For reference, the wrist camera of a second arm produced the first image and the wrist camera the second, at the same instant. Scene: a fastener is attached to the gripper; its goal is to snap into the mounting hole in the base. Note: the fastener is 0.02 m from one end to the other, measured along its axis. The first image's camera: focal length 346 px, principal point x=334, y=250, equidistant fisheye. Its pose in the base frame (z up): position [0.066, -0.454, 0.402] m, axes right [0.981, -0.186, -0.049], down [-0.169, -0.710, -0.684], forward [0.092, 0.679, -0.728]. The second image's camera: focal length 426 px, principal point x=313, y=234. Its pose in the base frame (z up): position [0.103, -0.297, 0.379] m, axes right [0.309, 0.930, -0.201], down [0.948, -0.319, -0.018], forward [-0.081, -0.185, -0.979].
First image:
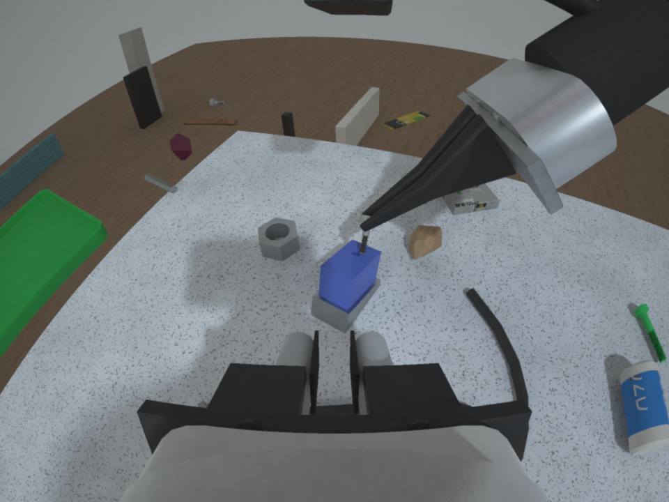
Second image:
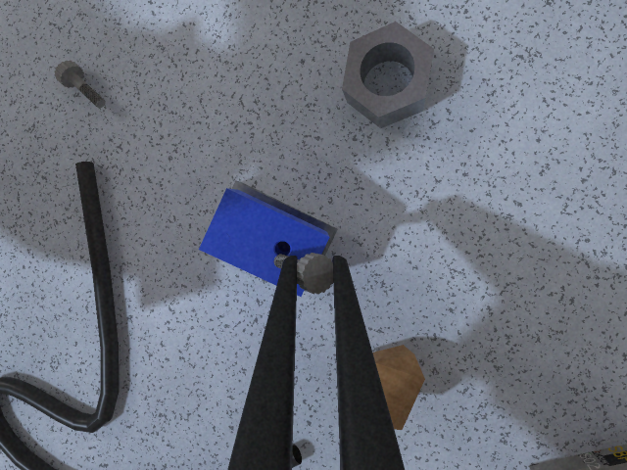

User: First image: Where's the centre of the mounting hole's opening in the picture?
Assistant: x=356, y=253

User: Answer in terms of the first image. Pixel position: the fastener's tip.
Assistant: x=362, y=253

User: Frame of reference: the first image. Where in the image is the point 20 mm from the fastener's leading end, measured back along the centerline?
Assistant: x=368, y=217

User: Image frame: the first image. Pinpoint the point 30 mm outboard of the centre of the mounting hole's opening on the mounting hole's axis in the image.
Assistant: x=363, y=204

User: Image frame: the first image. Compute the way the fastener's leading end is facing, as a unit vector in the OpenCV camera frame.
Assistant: [-0.18, 0.98, 0.07]

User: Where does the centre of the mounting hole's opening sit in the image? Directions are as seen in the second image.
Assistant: x=282, y=248

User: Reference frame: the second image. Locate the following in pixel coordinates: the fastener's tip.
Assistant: x=279, y=260

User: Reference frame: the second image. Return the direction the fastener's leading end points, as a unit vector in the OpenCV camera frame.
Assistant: [-0.53, -0.11, 0.84]

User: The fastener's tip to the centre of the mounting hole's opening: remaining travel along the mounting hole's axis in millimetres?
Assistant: 1.1 mm

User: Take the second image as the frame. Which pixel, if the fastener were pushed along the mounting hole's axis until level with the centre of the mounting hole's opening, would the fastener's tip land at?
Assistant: x=280, y=260

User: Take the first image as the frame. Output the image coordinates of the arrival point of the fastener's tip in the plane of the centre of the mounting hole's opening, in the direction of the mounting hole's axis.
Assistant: x=361, y=254

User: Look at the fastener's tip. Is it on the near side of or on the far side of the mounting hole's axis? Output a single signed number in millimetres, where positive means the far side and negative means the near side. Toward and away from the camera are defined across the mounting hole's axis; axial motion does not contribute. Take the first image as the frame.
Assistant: -0.7

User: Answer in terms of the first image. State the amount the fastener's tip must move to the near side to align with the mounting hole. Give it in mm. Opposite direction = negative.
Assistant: -0.7

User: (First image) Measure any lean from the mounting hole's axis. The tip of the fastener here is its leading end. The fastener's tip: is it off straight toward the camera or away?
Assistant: Toward, by 31.4°.

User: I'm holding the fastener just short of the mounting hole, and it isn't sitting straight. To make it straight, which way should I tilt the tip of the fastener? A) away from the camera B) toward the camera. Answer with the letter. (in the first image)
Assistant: A

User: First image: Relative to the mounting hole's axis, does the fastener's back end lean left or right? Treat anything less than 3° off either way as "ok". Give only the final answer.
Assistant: ok

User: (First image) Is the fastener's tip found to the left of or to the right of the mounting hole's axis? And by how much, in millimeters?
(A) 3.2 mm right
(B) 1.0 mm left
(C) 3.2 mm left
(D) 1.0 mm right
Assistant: A

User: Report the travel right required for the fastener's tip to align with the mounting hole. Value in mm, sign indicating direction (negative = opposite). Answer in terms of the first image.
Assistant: -3.2

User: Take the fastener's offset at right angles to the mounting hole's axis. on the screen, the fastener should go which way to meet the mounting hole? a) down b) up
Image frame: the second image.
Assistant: b

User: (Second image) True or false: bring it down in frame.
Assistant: False
